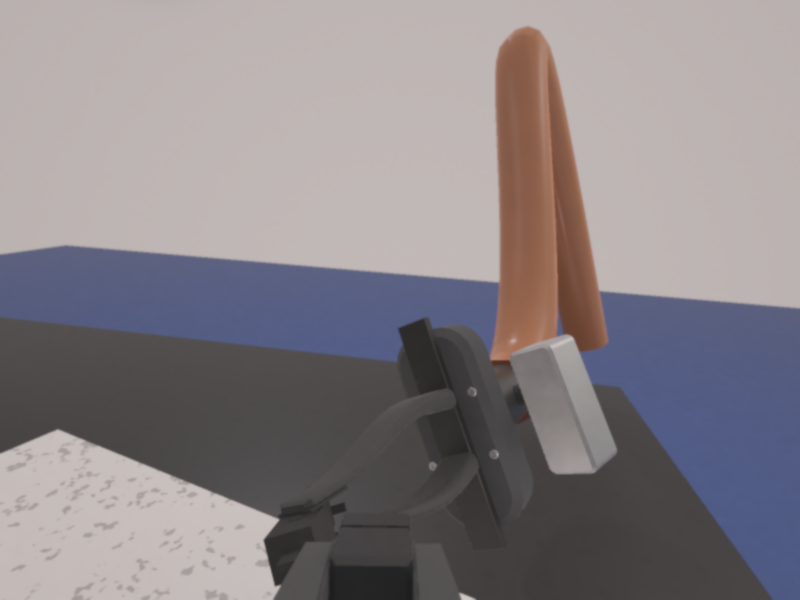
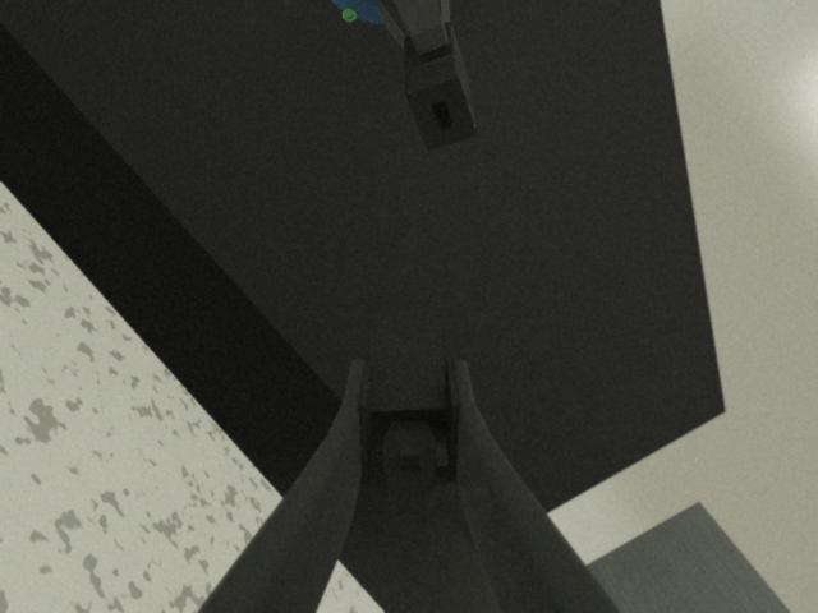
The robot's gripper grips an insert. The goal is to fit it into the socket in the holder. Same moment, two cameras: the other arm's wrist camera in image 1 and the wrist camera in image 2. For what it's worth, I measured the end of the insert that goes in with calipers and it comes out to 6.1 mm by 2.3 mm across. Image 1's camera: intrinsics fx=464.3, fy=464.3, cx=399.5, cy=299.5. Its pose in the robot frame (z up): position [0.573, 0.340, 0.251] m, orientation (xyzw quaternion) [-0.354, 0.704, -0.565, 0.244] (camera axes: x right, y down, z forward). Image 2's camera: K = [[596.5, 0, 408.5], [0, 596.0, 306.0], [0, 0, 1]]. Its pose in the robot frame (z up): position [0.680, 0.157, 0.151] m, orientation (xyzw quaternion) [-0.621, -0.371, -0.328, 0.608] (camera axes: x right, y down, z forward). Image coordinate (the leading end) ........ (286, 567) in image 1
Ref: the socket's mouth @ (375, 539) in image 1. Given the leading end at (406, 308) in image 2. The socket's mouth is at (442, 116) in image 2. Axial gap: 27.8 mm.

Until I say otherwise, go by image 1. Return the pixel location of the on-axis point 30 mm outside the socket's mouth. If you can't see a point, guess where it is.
(379, 498)
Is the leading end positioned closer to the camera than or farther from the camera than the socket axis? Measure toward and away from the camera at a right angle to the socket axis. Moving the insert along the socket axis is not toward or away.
farther
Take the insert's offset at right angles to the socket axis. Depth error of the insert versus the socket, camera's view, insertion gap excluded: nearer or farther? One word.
farther
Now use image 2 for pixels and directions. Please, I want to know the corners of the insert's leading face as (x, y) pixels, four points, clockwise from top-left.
(400, 300), (410, 299), (411, 317), (401, 317)
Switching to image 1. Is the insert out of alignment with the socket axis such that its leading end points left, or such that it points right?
left
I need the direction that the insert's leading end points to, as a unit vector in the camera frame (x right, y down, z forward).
[-0.04, -0.10, -0.99]
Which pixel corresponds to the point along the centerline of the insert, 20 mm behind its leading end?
(303, 538)
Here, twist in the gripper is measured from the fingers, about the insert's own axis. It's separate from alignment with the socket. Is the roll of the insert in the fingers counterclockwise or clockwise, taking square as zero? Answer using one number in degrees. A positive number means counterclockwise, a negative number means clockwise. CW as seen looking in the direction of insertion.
2
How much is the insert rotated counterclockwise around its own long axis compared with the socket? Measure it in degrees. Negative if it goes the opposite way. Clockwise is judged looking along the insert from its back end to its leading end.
-17
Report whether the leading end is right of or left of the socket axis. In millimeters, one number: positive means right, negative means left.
-19.2
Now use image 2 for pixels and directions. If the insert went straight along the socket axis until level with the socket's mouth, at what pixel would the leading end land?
(403, 221)
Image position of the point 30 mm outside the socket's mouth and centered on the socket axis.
(452, 214)
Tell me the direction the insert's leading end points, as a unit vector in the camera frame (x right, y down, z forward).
[-0.03, -0.76, 0.65]
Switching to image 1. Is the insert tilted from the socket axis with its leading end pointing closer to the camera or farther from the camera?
farther
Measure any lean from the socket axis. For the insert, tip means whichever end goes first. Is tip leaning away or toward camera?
away
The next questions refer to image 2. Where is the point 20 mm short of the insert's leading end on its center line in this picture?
(408, 383)
